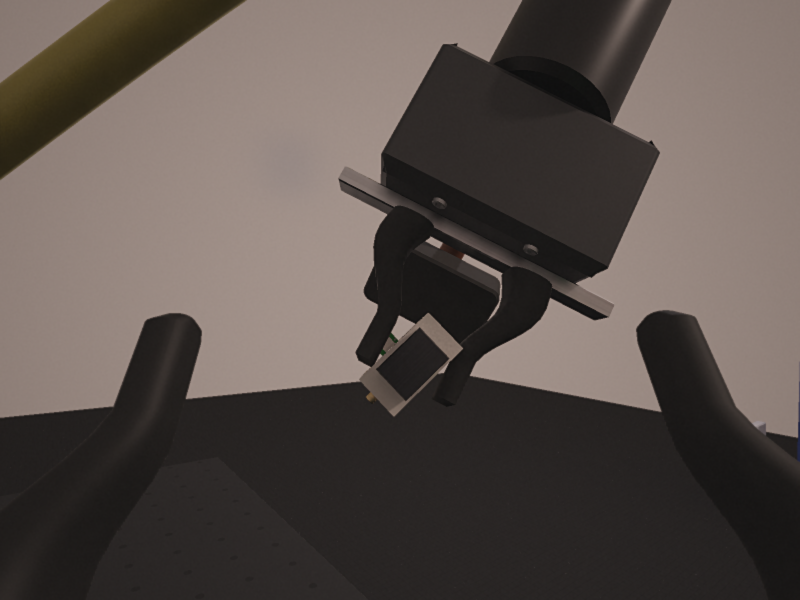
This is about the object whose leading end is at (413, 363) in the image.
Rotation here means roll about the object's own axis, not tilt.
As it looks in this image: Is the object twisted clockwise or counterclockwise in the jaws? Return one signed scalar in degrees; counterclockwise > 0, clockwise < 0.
-18.8

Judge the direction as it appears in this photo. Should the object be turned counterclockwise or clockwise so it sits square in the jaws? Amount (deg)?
Counterclockwise, 18.8°

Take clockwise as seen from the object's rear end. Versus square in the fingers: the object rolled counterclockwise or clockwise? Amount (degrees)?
Counterclockwise, 18.8°

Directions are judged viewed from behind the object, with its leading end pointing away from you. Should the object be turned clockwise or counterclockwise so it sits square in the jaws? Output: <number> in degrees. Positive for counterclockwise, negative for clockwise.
-18.8
